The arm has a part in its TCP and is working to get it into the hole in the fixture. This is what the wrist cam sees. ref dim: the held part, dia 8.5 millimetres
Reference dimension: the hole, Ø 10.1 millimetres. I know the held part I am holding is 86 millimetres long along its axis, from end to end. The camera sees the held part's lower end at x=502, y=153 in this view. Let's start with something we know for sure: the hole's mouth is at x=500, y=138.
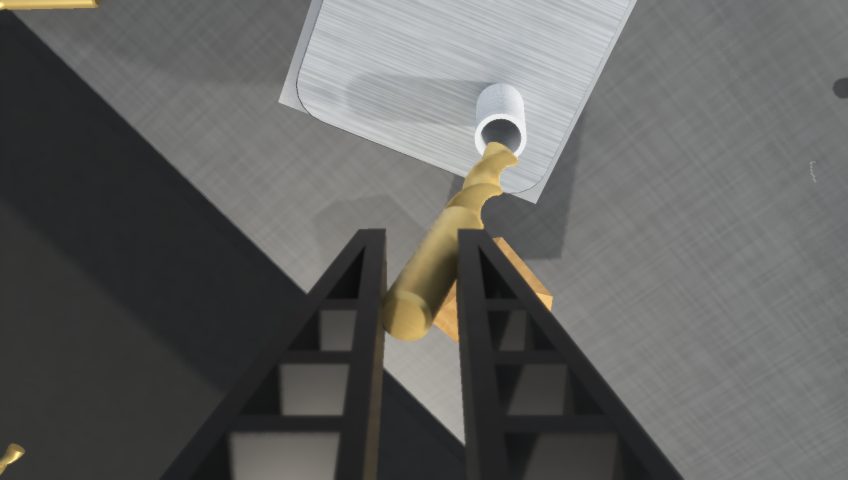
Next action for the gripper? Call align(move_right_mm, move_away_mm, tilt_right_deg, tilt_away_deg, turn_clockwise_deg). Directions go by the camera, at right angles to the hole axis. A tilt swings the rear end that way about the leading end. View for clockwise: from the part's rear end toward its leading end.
align(-0.5, -1.0, 10, 4, 0)
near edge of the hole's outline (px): x=500, y=118
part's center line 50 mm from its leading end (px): x=456, y=231
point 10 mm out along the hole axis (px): x=500, y=152
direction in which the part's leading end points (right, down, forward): [0.26, -0.37, 0.89]
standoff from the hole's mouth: 8.1 mm
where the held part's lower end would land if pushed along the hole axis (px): x=502, y=142
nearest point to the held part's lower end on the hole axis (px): x=500, y=150
